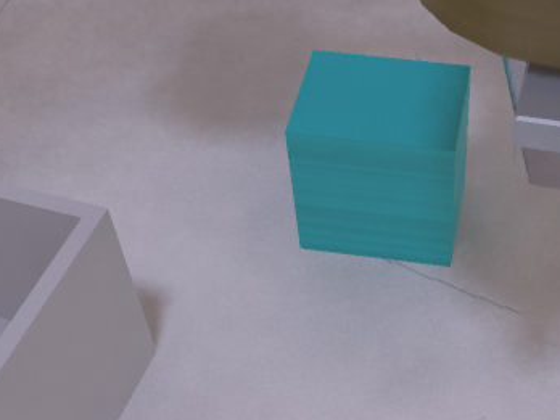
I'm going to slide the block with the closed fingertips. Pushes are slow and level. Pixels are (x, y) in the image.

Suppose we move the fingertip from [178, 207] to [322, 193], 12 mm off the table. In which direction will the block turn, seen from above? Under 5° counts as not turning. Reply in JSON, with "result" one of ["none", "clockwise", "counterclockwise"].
{"result": "none"}

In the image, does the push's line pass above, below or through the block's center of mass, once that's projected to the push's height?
Through it

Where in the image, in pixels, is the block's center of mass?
[382, 160]

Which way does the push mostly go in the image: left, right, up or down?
right
